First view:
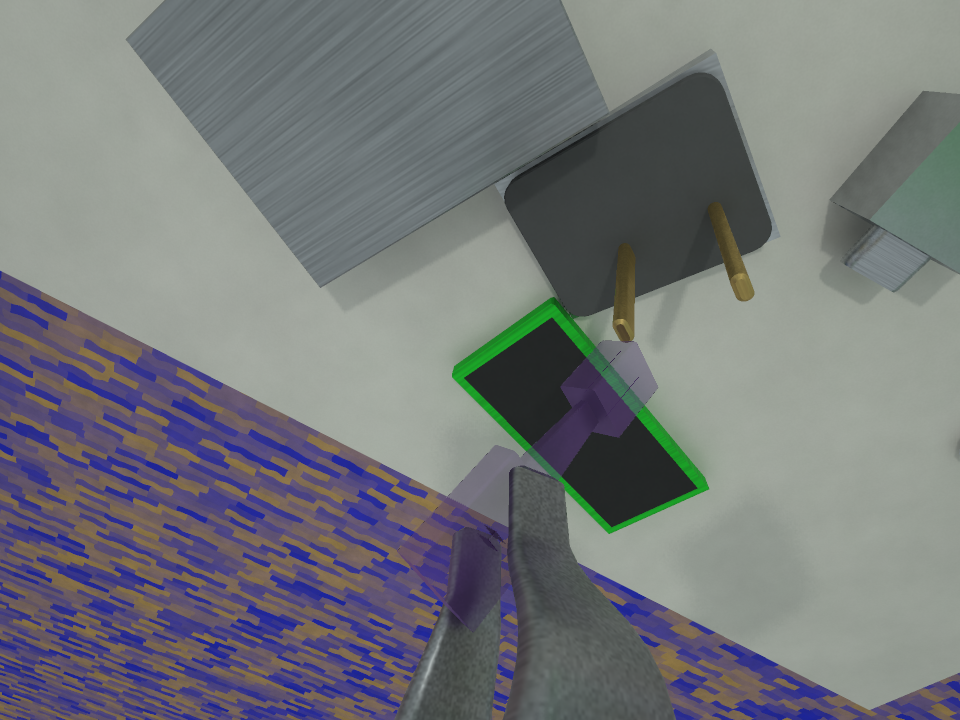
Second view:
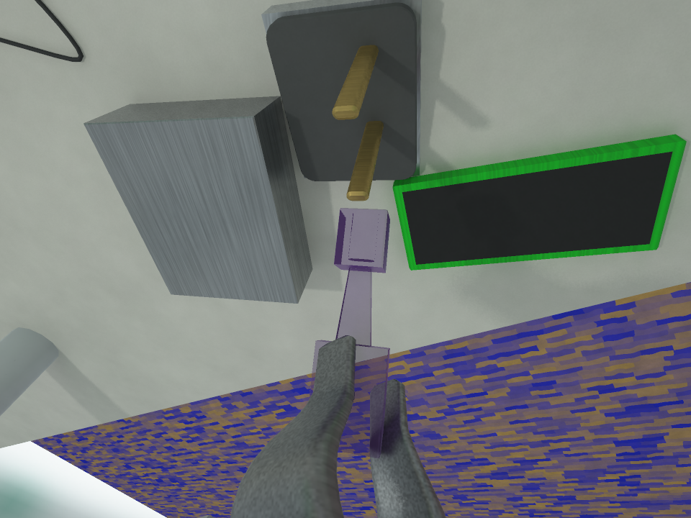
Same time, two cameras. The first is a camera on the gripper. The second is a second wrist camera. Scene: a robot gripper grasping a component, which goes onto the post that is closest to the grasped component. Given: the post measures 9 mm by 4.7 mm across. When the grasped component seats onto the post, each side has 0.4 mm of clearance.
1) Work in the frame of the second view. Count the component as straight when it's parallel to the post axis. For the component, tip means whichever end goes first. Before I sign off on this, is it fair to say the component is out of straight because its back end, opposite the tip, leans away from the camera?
Yes
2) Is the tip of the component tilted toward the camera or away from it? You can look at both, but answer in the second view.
toward
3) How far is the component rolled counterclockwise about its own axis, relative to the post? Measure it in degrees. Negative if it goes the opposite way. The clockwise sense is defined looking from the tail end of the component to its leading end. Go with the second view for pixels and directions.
-1.2
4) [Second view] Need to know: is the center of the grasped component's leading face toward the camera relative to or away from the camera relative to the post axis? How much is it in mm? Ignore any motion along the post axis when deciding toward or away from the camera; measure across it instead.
toward, 1.5 mm
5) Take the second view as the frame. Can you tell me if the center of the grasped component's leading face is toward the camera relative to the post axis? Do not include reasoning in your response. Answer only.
yes
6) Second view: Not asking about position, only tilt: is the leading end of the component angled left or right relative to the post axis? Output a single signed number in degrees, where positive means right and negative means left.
-6.7
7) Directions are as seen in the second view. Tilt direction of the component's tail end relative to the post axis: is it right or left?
right
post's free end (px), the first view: (623, 333)
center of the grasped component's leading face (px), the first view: (629, 363)
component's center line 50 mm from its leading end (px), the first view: (522, 490)
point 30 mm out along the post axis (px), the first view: (620, 395)
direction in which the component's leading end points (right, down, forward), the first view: [0.66, -0.63, 0.41]
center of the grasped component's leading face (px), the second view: (365, 213)
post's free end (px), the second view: (357, 198)
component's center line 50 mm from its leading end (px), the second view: (352, 351)
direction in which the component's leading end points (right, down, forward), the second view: [0.10, -0.98, 0.17]
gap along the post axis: 9.8 mm
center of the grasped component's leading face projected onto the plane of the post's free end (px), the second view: (369, 197)
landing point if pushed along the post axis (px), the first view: (630, 345)
